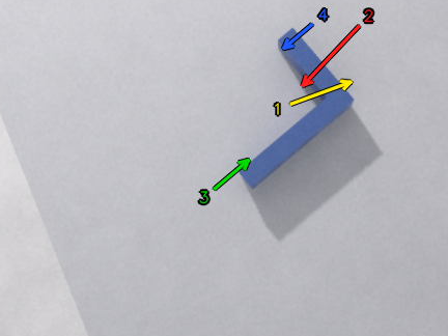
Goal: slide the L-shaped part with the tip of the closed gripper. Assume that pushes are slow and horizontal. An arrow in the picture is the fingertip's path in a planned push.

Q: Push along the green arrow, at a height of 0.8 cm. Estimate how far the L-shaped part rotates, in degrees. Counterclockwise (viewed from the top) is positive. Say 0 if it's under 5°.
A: 0
